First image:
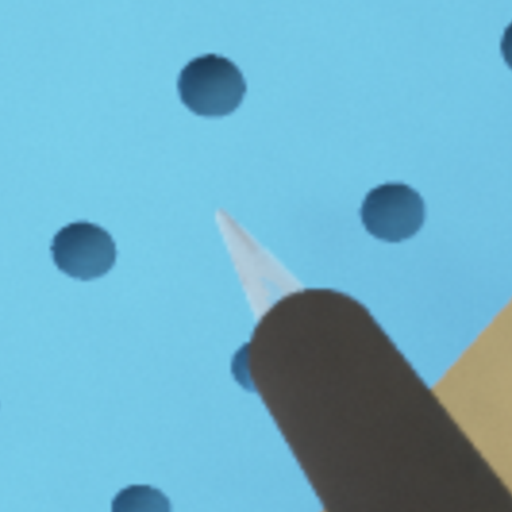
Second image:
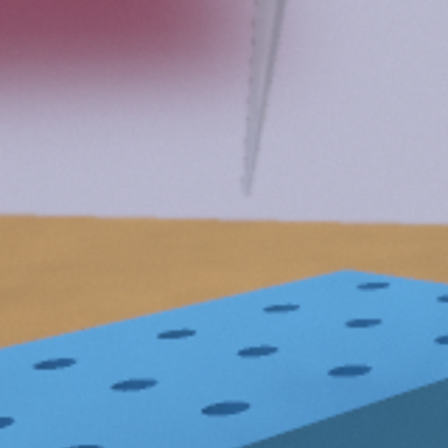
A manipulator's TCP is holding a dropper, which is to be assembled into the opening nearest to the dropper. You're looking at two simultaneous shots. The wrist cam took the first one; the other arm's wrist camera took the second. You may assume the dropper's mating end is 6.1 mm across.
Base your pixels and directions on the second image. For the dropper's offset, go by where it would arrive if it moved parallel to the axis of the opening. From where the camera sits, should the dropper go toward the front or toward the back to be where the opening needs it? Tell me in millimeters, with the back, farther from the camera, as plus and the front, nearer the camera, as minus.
+2 mm
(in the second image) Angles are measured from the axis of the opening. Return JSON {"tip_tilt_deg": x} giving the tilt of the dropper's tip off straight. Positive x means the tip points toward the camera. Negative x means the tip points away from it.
{"tip_tilt_deg": 9}
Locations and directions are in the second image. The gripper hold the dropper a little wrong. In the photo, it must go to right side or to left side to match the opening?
Left side
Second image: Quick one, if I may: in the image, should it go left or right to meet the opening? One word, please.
left
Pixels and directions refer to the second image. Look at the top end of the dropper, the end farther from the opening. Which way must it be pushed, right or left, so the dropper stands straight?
Left
